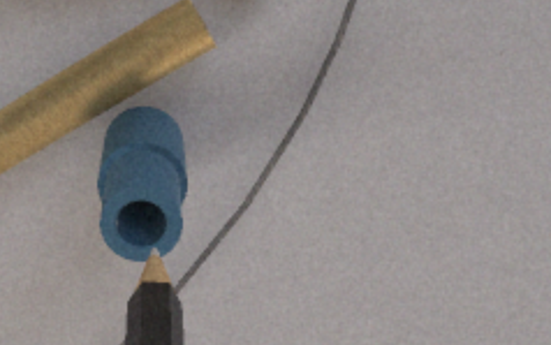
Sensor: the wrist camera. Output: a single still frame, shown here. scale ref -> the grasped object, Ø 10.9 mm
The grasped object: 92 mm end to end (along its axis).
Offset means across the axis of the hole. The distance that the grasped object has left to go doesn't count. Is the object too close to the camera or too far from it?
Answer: Too far
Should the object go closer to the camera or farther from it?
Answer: Closer
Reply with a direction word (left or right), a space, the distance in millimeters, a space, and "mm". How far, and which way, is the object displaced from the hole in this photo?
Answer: right 3.1 mm
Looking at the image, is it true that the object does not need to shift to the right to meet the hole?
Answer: Yes
